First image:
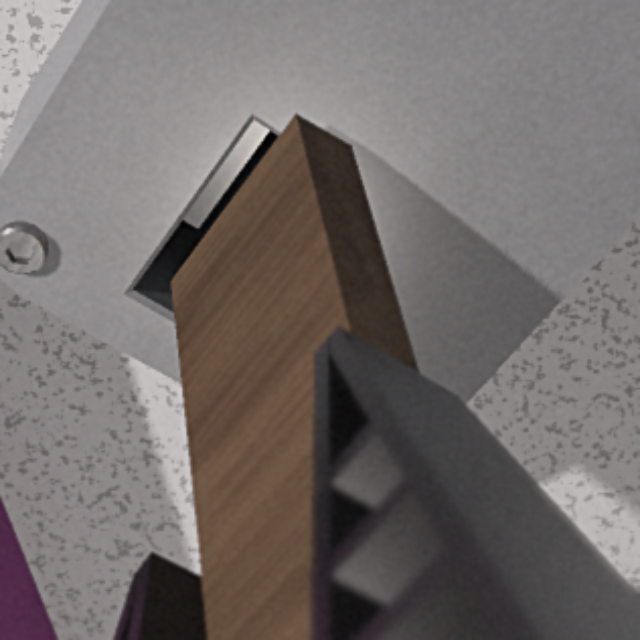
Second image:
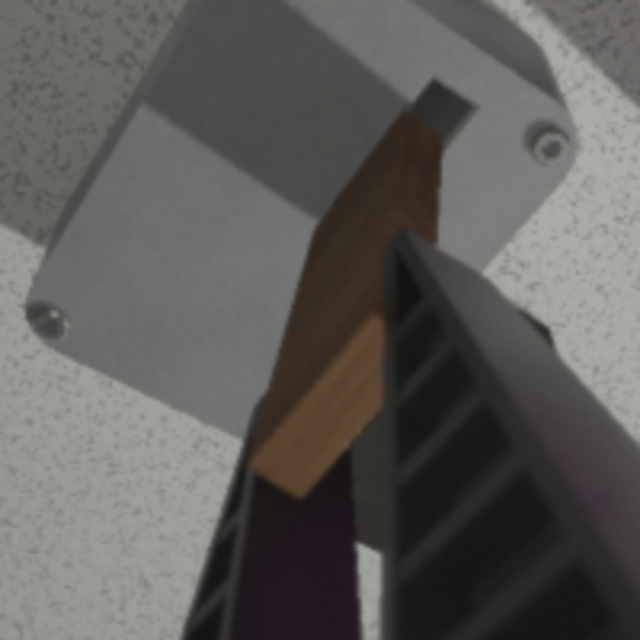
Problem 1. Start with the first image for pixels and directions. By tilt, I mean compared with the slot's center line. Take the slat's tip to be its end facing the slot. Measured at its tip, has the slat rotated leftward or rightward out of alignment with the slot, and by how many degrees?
Leftward, 6°
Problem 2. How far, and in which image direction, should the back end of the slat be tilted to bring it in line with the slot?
6° to the left
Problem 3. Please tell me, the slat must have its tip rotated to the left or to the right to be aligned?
To the right.
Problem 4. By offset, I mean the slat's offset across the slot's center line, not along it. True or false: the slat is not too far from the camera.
True
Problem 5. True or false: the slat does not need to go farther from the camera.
False
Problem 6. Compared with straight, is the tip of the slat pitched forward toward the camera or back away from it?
The tip is pitched forward toward the camera.
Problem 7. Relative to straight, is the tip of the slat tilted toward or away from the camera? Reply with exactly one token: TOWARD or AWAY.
TOWARD
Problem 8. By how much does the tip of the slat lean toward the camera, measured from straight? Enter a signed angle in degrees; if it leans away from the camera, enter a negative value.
5°
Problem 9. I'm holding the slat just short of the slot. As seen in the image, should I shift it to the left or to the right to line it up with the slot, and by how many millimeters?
To the left, 3.8 mm
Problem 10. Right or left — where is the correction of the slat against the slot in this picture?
Left
